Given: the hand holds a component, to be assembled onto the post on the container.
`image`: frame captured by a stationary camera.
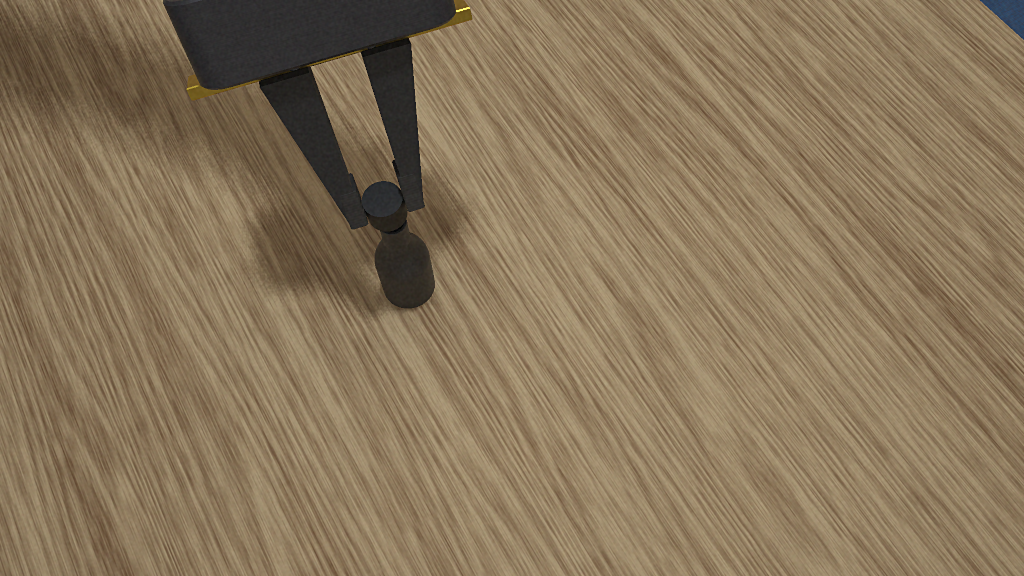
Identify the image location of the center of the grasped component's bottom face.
(387, 214)
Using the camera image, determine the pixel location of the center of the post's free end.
(392, 222)
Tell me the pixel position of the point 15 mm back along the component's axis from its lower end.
(382, 200)
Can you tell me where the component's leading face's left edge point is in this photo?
(368, 219)
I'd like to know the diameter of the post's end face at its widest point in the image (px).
29 px
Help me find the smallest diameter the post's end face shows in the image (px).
25 px
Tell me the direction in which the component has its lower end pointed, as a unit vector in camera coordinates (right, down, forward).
[0.04, 0.40, 0.92]
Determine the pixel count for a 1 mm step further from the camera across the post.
1.6
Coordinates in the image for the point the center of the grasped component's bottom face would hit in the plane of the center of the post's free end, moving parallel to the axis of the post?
(390, 223)
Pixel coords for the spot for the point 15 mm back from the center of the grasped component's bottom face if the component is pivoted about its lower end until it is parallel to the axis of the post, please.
(383, 199)
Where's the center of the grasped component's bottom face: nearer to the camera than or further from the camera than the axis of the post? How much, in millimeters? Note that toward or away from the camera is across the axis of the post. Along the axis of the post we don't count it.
nearer, 0.4 mm
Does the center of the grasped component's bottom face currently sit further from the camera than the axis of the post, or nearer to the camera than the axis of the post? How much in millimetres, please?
nearer, 0.4 mm
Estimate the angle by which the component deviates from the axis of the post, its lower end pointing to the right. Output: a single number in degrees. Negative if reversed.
2
